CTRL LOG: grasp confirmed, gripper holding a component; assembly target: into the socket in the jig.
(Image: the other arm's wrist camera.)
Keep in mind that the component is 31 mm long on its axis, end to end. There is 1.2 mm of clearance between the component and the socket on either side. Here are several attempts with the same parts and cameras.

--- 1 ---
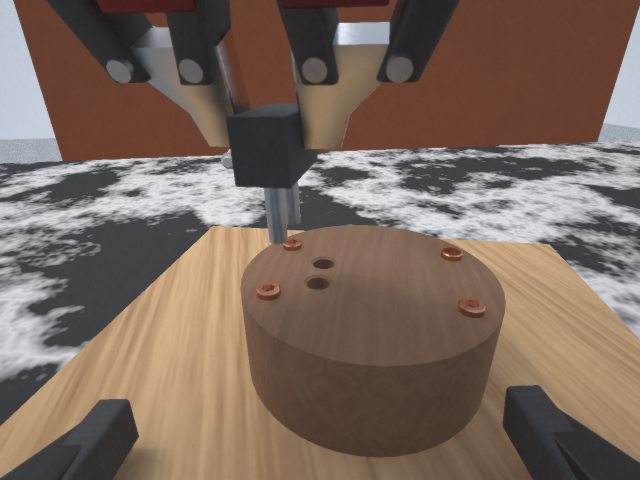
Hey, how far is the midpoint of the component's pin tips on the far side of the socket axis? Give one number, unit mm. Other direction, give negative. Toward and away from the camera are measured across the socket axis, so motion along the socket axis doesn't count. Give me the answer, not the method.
-8

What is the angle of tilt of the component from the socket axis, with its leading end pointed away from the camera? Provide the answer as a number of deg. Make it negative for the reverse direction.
0.8

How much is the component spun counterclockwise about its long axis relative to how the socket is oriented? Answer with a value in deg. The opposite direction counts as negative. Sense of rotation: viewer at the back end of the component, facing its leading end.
-4.4

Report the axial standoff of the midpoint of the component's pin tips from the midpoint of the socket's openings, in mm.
18

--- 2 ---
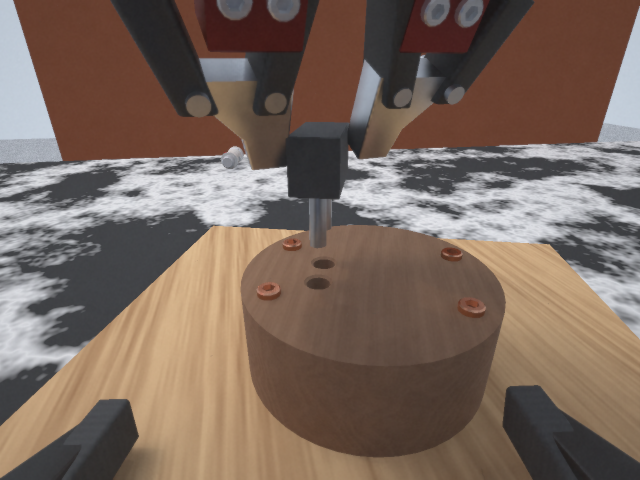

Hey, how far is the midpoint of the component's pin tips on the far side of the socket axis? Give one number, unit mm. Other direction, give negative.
0

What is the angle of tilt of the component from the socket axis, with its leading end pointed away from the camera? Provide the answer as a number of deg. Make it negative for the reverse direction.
0.5

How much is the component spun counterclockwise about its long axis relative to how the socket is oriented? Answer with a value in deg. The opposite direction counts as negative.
0.0

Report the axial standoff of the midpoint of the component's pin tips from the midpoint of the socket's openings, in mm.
12

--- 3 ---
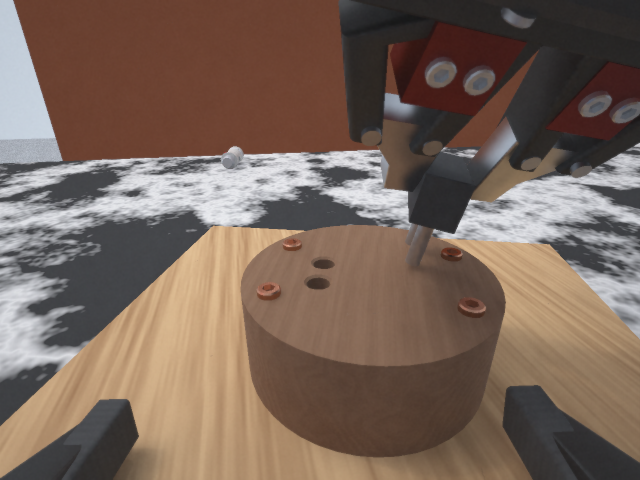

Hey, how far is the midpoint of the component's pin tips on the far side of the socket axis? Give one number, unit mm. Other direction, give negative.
13

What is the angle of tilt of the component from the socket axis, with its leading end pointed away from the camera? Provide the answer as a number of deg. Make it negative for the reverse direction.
5.3

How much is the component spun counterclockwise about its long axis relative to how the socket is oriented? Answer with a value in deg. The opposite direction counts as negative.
-2.2

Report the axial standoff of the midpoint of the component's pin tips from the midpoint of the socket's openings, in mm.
2

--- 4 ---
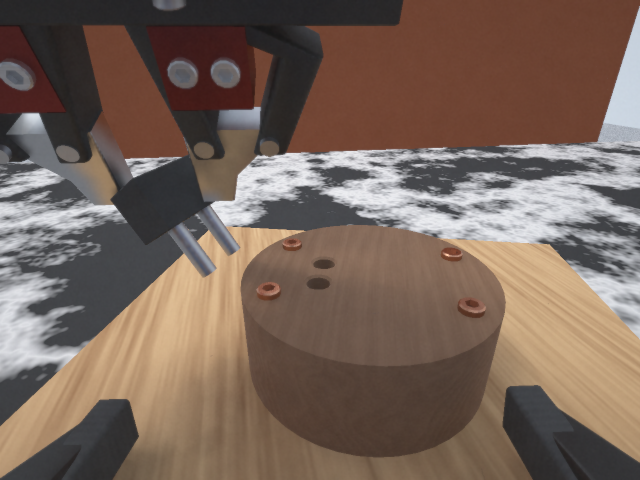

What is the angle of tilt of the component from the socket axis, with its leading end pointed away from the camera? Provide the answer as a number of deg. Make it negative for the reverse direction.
-14.6

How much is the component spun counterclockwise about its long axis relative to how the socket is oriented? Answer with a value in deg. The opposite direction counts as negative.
-16.2

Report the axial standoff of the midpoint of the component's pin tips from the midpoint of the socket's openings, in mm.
5

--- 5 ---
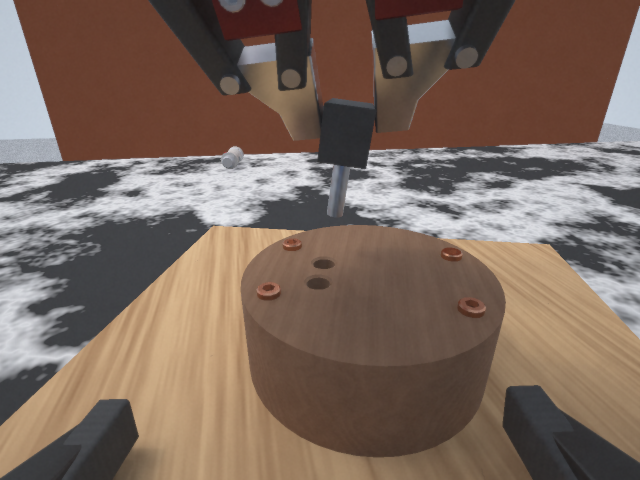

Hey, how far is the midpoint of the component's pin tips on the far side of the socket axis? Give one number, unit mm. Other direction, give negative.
8

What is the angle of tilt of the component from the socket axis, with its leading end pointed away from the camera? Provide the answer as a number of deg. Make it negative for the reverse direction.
-1.1

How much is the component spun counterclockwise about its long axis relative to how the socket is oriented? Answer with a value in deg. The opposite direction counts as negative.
2.6

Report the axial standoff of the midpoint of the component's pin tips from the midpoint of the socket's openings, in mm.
18

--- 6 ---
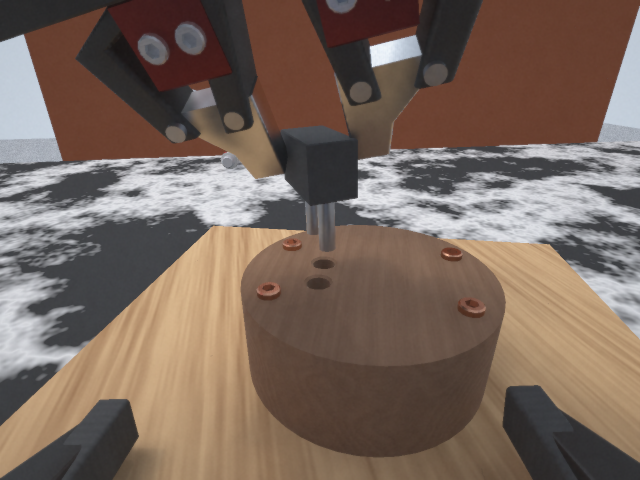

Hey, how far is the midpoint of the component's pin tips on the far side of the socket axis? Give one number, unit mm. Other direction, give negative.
0

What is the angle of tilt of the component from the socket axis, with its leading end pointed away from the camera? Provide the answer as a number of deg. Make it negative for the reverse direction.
0.8

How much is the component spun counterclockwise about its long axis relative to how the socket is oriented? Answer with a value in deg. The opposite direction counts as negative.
27.8

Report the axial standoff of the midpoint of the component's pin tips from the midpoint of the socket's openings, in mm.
11

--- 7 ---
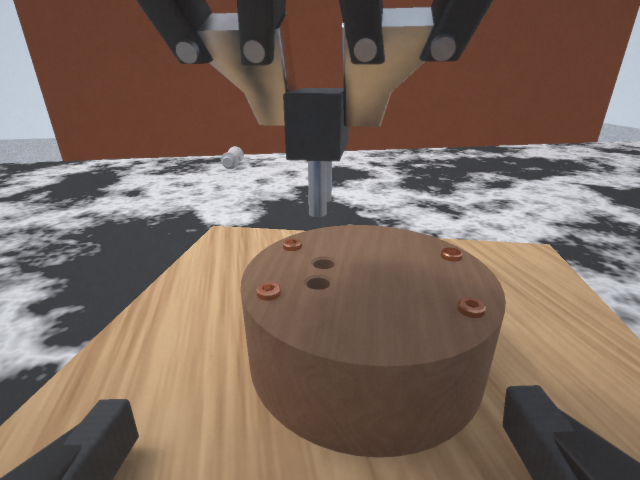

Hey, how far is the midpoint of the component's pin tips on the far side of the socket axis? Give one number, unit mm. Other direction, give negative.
0

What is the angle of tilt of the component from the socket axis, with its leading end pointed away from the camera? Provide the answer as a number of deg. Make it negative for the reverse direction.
0.0

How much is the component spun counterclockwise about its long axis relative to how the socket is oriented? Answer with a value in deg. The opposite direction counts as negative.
0.0

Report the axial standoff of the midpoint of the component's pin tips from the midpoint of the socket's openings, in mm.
22

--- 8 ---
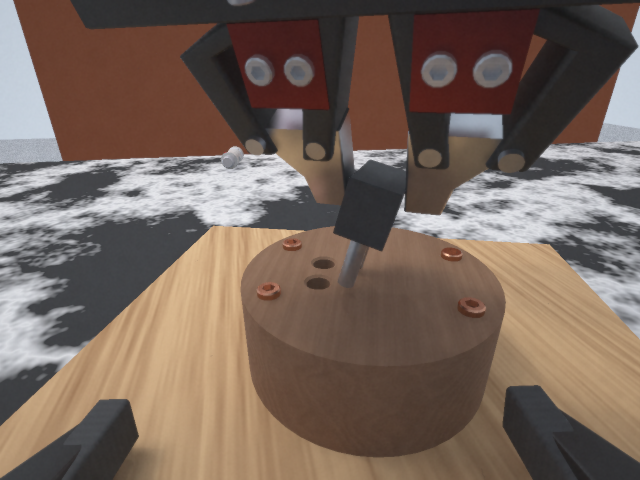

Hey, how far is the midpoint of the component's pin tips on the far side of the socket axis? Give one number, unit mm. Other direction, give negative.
-5

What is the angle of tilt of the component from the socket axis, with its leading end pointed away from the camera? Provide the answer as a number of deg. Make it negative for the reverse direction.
1.3

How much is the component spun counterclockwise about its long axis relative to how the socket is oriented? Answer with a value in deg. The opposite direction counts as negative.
-9.6

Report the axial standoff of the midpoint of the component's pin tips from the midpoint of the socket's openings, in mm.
3
